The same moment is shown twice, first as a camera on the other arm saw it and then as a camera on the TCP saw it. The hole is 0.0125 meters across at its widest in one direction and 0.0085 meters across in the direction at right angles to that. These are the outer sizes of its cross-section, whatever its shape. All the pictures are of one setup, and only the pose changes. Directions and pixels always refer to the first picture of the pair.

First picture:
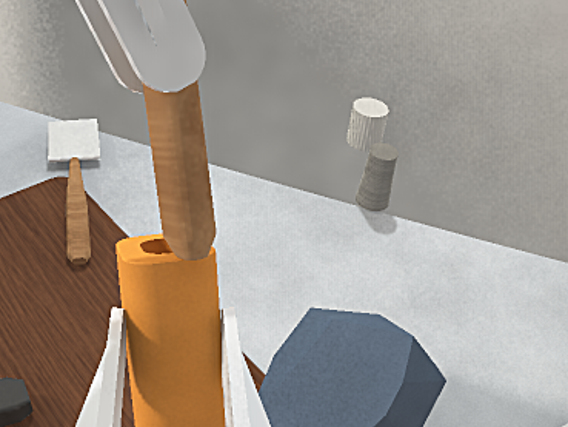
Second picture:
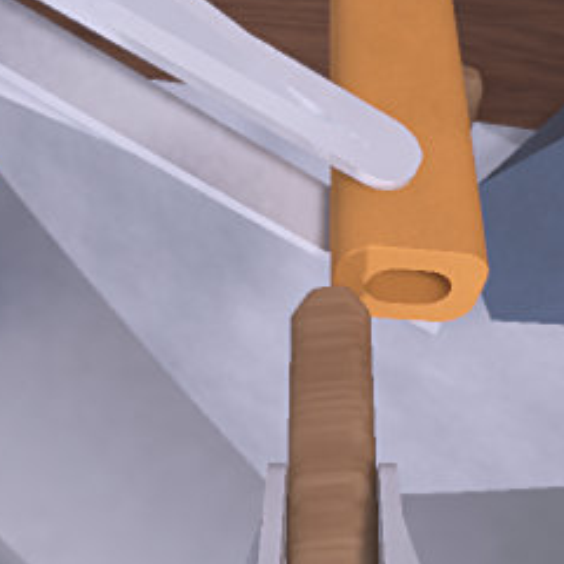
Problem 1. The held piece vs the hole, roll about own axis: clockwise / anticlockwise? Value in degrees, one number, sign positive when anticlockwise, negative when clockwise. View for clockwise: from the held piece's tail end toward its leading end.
+19
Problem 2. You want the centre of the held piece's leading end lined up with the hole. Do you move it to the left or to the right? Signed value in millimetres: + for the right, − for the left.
-5.1
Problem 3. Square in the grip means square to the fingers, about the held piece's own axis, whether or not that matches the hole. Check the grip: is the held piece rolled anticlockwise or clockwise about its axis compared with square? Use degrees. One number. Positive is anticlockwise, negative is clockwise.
+11
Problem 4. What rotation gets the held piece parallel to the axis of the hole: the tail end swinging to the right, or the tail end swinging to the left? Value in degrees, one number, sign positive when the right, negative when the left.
+3
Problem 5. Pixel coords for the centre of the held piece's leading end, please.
(191,255)
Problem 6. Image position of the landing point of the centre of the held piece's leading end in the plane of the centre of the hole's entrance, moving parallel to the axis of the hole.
(192,257)

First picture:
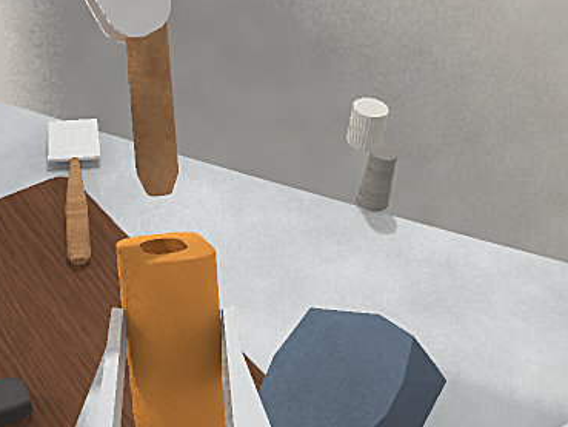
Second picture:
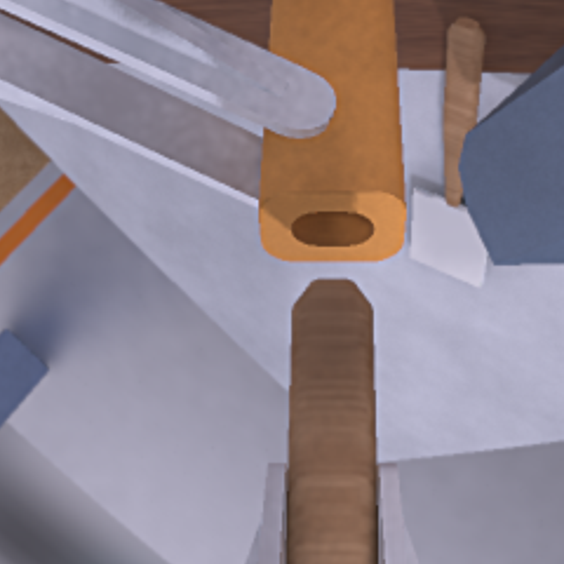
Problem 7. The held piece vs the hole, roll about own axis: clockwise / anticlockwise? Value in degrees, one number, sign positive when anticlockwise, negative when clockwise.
0
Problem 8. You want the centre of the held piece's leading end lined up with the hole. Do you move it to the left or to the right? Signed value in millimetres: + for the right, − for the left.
0.0
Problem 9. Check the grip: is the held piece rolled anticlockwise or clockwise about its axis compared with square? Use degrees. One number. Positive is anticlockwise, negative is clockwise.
0
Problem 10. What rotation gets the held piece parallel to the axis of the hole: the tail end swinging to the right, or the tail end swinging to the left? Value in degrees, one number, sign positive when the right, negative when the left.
0
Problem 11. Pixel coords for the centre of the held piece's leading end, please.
(158,193)
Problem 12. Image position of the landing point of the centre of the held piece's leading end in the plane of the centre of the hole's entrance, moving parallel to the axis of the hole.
(163,245)

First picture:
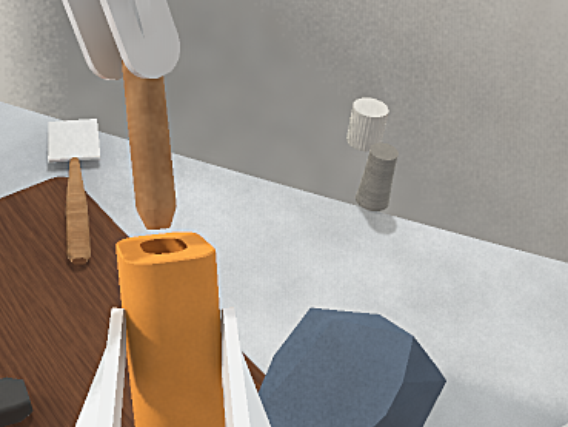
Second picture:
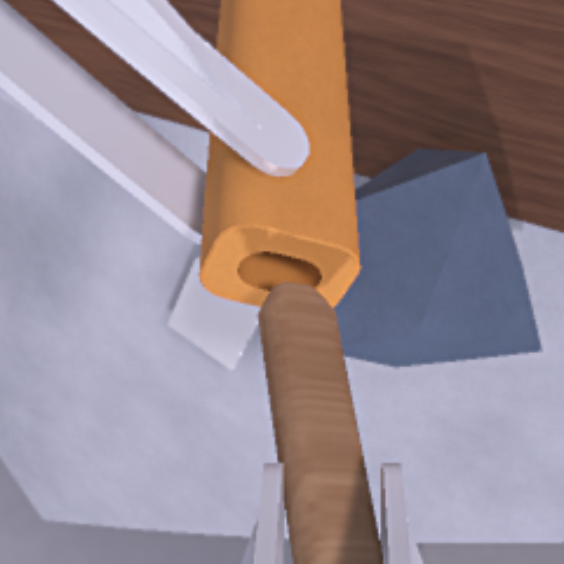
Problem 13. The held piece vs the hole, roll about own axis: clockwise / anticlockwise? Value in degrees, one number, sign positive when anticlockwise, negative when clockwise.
-1
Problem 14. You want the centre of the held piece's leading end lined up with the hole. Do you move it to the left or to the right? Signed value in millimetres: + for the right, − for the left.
+0.7
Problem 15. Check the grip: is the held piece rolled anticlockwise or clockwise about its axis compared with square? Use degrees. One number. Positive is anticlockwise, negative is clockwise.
-25
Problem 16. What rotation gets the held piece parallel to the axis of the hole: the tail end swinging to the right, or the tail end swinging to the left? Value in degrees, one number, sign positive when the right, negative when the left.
+1
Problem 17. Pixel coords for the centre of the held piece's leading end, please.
(158,227)
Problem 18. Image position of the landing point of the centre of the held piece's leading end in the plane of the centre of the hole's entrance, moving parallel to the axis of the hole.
(159,243)

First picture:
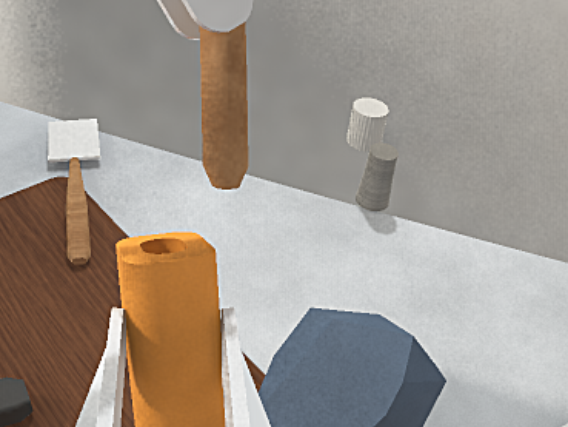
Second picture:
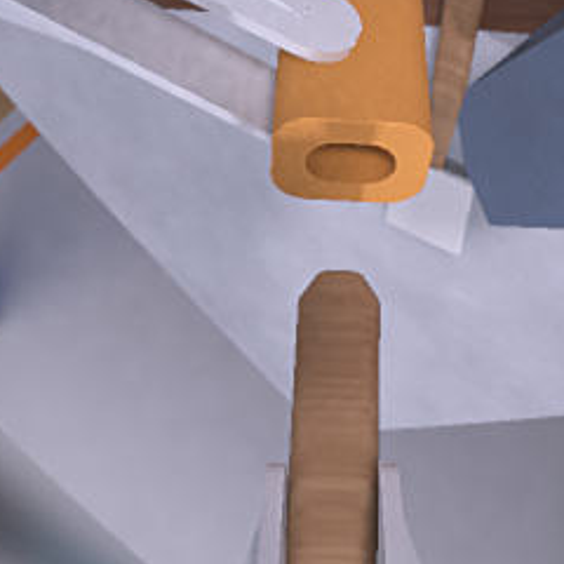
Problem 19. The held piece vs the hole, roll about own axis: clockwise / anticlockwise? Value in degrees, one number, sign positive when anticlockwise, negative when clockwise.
+4
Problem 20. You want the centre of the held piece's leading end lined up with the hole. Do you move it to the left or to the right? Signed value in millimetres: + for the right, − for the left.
-12.8
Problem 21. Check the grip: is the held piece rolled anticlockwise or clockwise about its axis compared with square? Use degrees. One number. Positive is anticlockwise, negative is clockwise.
0
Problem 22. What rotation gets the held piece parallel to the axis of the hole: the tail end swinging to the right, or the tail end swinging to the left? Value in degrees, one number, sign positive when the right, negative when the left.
-3
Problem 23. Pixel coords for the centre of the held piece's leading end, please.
(225,186)
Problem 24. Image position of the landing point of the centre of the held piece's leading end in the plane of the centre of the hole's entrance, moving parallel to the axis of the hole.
(229,237)

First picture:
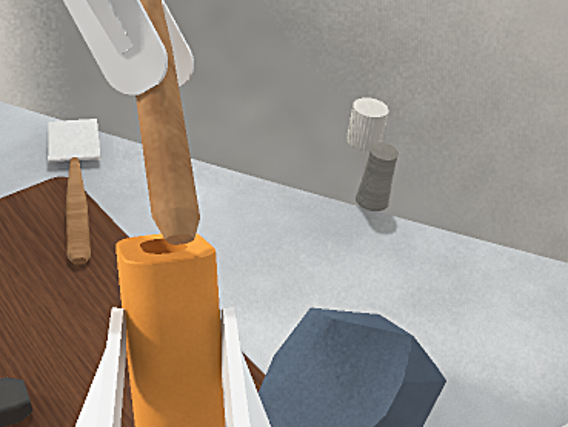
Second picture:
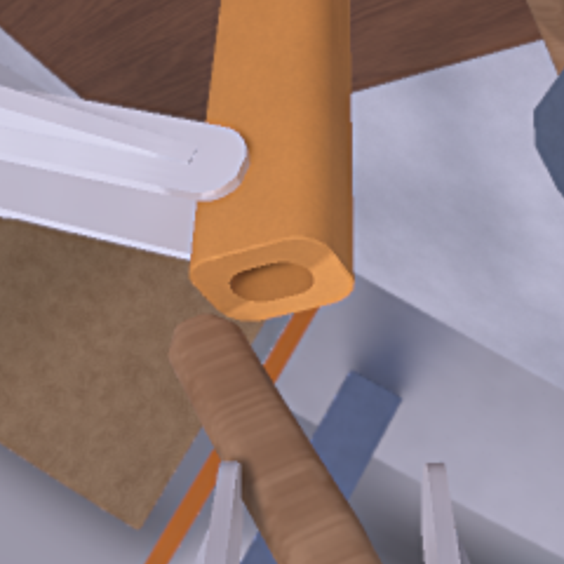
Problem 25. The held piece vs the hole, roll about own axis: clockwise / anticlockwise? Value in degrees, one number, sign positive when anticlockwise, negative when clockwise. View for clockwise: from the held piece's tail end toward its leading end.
-24
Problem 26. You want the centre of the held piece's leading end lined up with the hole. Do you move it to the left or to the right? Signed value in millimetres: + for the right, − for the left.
-3.1
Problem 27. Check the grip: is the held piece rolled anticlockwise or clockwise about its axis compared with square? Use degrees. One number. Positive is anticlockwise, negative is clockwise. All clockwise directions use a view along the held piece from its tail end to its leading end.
+3
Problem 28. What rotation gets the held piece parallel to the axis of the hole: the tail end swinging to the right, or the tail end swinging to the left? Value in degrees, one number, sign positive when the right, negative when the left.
+4
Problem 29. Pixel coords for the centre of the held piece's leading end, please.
(179,239)
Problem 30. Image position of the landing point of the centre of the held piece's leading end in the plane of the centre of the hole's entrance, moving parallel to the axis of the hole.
(181,261)
